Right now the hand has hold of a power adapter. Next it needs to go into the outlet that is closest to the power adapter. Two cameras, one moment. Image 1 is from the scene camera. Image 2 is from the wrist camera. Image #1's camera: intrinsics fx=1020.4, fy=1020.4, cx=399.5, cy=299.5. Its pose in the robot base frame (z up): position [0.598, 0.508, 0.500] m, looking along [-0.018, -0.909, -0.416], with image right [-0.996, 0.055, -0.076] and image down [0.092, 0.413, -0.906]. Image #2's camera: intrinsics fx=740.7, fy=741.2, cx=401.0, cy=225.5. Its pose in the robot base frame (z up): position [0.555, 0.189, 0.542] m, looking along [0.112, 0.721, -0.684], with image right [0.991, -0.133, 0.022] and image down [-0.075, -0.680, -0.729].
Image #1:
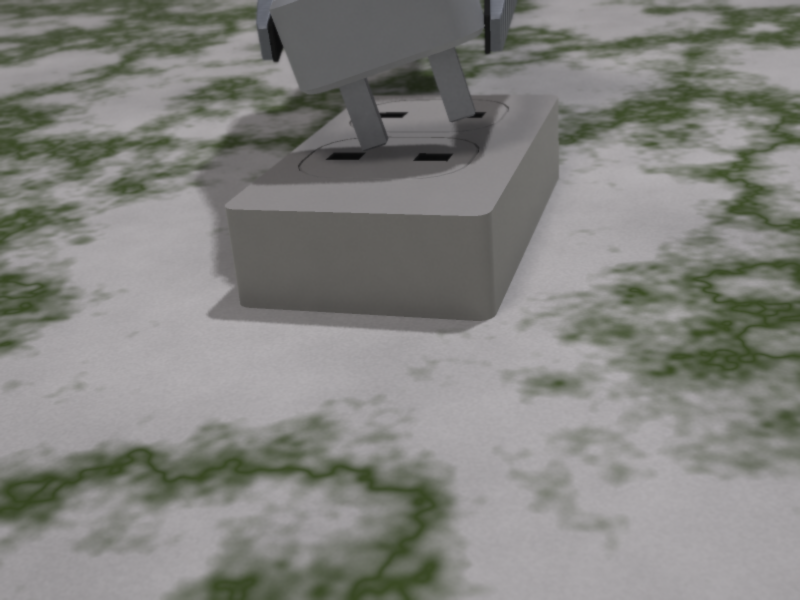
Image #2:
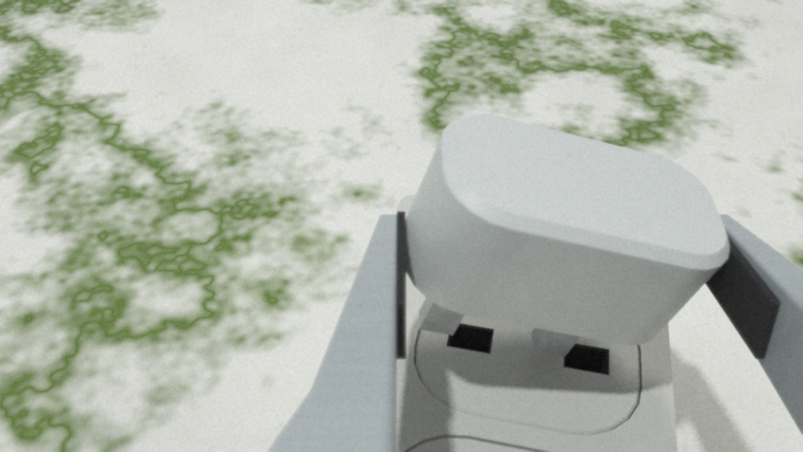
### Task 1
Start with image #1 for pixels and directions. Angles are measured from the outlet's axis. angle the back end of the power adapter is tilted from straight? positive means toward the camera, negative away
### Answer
-4.1°

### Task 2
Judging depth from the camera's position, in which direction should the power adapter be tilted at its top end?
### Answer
Toward the camera's position

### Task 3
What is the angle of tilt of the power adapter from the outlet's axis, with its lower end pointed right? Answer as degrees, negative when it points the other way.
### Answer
15.0

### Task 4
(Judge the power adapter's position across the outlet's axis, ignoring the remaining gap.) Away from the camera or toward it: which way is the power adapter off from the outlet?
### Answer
away

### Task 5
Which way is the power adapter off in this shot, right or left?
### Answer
It's off to the right.

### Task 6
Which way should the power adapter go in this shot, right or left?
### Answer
It should go left.

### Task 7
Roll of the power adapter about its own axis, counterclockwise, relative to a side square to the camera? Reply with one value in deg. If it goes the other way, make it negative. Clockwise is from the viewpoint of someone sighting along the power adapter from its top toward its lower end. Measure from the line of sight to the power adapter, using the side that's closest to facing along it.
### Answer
-8.1

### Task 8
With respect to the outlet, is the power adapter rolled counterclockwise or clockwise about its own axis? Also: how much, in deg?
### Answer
Counterclockwise, 11.8 degrees
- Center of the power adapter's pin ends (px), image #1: (419, 132)
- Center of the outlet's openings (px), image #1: (389, 156)
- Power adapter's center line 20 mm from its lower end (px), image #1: (391, 51)
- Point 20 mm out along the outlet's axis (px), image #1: (382, 73)
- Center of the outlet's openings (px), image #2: (527, 347)
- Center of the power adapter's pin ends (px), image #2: (491, 335)
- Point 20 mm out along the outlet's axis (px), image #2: (544, 275)
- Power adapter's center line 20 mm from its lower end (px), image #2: (536, 266)
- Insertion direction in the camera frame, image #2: [-0.02, 0.73, 0.68]
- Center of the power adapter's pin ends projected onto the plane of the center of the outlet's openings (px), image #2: (488, 353)
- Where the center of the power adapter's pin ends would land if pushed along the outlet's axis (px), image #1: (420, 153)

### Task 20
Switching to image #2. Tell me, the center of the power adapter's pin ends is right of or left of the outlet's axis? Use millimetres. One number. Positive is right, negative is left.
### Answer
-7

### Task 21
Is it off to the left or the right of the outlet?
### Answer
left
